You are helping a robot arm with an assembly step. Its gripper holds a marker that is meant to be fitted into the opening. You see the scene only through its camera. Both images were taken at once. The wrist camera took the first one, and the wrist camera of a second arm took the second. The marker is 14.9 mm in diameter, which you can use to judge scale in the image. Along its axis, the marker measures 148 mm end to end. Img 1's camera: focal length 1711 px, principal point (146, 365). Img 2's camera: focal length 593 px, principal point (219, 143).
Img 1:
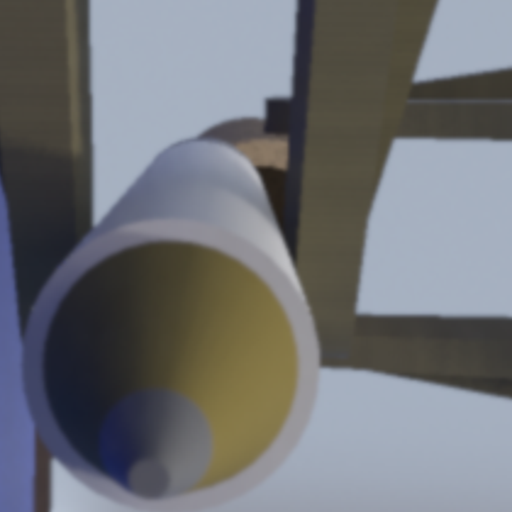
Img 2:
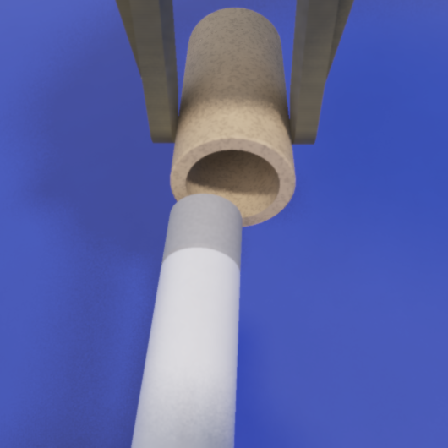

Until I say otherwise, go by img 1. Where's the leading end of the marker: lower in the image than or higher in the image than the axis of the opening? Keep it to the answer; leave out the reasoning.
higher
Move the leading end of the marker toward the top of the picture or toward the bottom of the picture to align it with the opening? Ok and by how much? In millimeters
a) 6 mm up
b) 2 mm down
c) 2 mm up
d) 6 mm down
d
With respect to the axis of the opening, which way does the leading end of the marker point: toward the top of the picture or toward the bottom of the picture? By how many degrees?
2° down
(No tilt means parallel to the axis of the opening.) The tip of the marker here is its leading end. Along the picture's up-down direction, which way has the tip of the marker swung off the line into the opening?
Downward
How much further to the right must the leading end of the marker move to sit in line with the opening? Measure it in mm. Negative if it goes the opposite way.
7
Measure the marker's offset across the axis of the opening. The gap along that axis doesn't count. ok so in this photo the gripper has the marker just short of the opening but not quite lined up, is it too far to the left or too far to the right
too far to the left
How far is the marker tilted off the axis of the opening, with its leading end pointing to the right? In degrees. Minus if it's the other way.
0
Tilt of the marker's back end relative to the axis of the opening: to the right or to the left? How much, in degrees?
0°
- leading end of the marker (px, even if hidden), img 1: (201, 198)
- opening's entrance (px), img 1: (258, 242)
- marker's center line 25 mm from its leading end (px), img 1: (198, 214)
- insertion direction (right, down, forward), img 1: [0.04, -0.19, 0.98]
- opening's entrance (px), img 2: (232, 185)
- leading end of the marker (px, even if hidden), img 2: (206, 216)
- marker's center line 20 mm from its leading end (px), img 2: (198, 296)
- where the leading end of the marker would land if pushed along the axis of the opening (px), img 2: (206, 210)
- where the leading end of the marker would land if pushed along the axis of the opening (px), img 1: (201, 197)
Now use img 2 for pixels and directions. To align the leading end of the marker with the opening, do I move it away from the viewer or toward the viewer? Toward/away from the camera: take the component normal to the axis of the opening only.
toward
